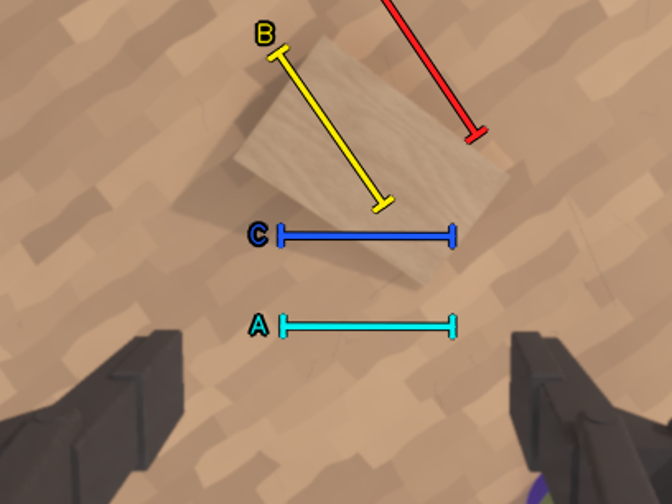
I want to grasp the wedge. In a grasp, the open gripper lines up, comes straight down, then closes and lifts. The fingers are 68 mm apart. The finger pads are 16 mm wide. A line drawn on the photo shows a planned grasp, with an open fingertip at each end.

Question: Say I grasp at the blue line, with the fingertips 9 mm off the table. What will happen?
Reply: It slips out of the fingers as they lift.
